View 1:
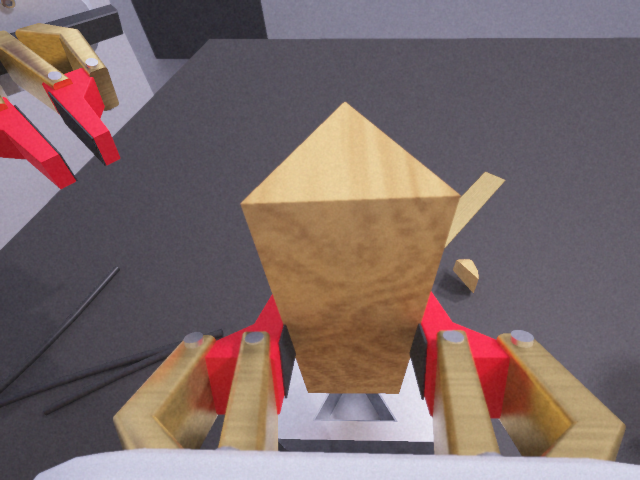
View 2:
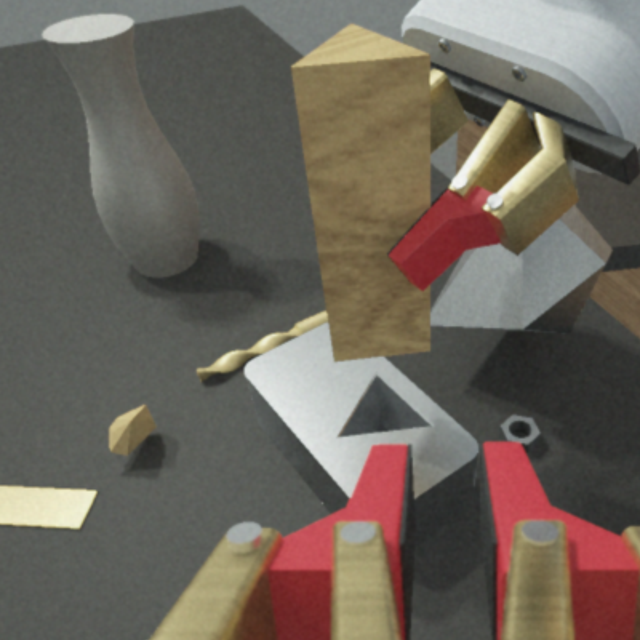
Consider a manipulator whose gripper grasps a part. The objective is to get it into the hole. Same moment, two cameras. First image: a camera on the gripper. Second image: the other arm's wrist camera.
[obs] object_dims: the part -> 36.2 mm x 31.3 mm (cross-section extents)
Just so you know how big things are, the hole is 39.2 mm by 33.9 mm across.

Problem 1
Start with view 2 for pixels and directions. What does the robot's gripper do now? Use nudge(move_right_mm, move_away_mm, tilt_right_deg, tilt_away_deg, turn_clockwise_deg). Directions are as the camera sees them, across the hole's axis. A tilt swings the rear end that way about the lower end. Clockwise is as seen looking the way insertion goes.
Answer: nudge(-0.6, -0.1, 0, 0, 0)
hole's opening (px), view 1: (353, 395)
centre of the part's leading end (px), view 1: (352, 367)
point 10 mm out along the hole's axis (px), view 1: (353, 389)
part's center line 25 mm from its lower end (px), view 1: (351, 342)
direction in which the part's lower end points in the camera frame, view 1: [0.08, 0.64, 0.77]
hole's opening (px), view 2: (382, 410)
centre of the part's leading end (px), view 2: (379, 338)
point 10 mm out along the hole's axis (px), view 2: (381, 394)
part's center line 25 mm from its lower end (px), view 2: (375, 286)
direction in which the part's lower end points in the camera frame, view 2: [0.04, 0.72, 0.69]
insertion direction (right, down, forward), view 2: [0.04, 0.72, 0.69]
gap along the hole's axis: 41.9 mm
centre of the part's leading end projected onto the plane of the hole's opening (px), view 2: (383, 410)
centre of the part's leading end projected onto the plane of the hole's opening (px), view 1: (353, 396)
